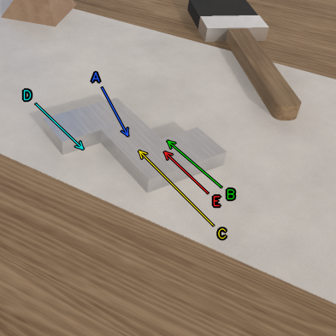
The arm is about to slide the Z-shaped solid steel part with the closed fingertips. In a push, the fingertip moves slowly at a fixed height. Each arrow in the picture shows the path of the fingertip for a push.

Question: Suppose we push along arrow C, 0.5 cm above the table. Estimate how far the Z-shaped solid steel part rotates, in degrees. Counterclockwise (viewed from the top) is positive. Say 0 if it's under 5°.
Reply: 0
